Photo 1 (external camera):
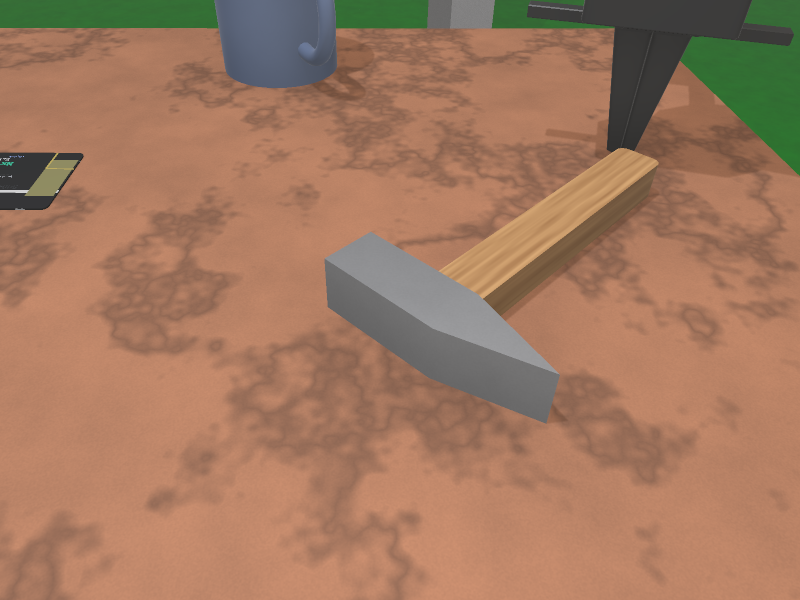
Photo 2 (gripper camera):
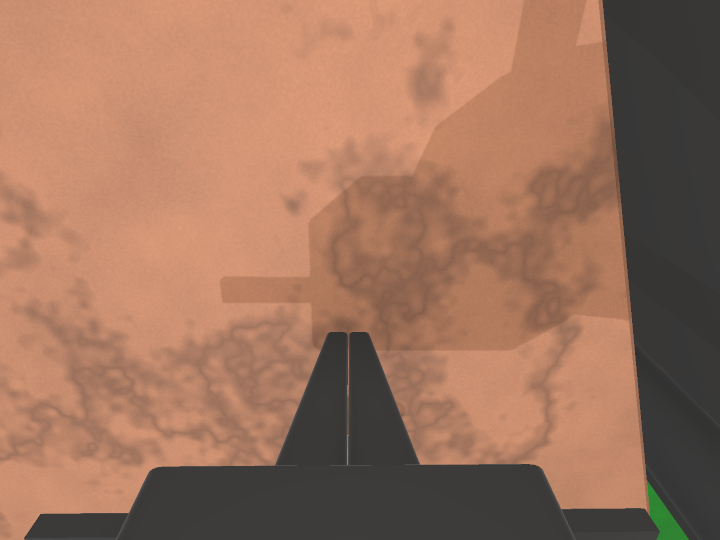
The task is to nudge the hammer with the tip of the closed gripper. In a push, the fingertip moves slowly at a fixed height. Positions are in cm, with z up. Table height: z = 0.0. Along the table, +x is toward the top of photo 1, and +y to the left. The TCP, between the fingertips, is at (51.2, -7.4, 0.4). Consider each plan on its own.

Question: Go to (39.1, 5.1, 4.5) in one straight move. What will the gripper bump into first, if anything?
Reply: Nothing

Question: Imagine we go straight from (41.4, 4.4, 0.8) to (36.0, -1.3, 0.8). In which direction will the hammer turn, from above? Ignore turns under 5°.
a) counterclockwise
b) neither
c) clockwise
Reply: c

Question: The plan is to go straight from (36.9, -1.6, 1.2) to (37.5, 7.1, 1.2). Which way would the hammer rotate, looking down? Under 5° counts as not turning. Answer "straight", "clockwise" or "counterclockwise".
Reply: counterclockwise

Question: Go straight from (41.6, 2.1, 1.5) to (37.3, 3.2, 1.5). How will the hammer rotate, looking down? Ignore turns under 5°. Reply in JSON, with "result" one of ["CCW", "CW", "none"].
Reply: {"result": "CW"}

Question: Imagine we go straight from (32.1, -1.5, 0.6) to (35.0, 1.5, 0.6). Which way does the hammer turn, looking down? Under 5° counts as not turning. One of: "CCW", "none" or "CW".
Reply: CW

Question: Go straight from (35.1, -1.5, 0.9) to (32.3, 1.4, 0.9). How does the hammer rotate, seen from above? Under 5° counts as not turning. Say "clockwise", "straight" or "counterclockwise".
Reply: clockwise

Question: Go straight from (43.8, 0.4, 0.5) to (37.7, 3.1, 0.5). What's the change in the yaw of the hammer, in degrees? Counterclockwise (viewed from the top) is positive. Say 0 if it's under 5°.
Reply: -22

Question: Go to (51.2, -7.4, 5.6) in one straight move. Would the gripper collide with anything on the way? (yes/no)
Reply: no

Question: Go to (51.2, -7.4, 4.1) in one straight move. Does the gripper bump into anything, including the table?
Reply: No
